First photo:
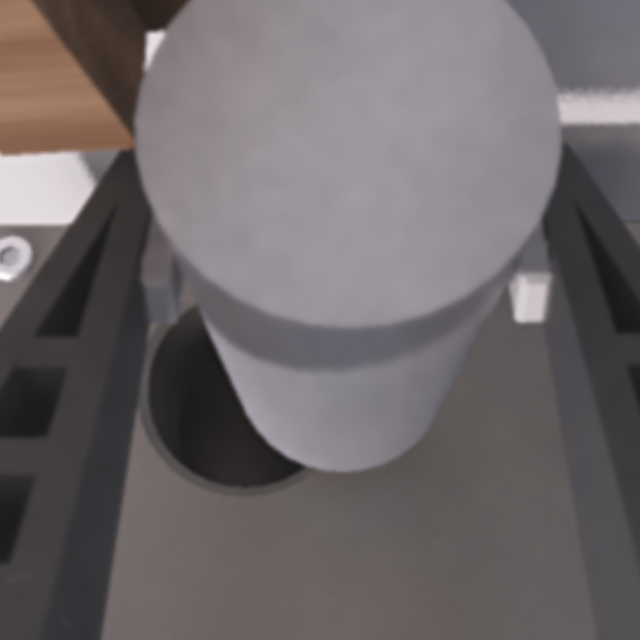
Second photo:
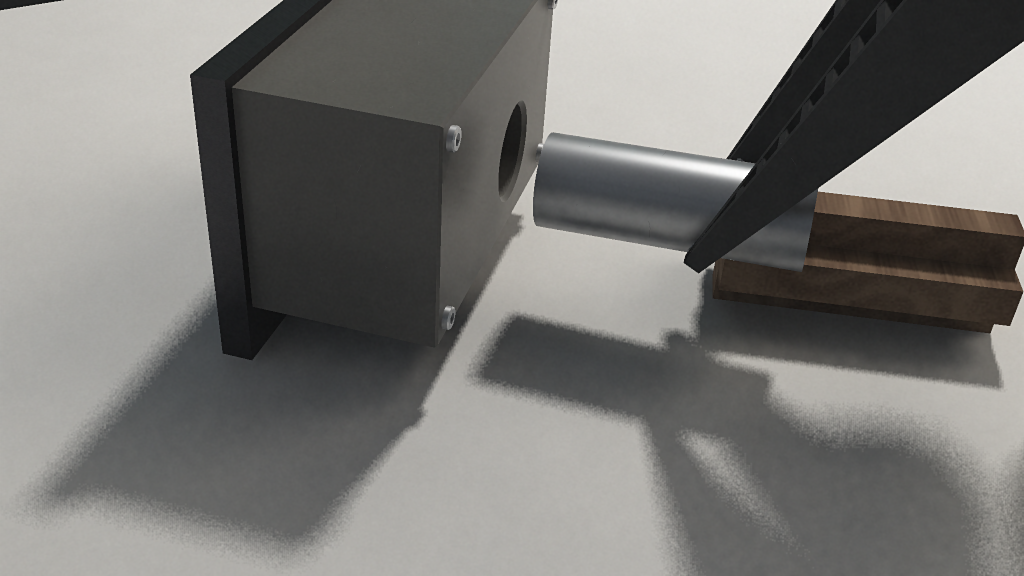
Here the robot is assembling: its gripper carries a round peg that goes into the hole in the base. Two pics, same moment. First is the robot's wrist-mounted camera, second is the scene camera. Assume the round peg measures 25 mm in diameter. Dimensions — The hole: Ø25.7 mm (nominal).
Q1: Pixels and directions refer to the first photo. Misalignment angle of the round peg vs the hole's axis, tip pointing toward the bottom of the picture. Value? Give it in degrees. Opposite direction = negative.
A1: -1.9

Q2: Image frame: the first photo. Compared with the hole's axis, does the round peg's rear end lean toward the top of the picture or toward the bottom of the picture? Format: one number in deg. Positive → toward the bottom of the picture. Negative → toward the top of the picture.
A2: 1.9

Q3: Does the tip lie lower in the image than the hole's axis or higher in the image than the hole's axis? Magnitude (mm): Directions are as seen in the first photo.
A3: 0.3 mm lower

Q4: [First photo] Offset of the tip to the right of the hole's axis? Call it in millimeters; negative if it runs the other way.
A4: 12.1

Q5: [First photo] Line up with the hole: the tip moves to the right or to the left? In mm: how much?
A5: 12.1 mm left

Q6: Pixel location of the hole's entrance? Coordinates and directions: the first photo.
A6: (247, 382)

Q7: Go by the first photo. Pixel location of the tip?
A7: (342, 361)

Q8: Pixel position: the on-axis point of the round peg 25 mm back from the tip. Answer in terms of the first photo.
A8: (343, 306)

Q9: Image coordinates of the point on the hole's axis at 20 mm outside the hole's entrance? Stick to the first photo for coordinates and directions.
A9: (232, 341)

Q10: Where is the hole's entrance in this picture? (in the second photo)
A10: (513, 151)

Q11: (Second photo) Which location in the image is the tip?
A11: (545, 179)

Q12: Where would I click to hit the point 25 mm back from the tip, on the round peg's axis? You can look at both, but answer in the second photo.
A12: (639, 194)

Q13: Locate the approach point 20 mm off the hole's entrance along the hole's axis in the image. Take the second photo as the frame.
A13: (584, 164)

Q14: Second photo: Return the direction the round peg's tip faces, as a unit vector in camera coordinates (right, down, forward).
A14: [-0.96, -0.18, 0.22]

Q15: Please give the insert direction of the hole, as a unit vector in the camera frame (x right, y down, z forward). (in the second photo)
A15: [-0.96, -0.20, 0.19]

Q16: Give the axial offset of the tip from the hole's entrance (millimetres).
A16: 12.3

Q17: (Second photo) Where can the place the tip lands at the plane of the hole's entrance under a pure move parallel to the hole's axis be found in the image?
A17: (500, 170)

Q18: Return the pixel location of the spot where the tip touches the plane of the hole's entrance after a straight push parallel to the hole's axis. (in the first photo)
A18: (342, 384)
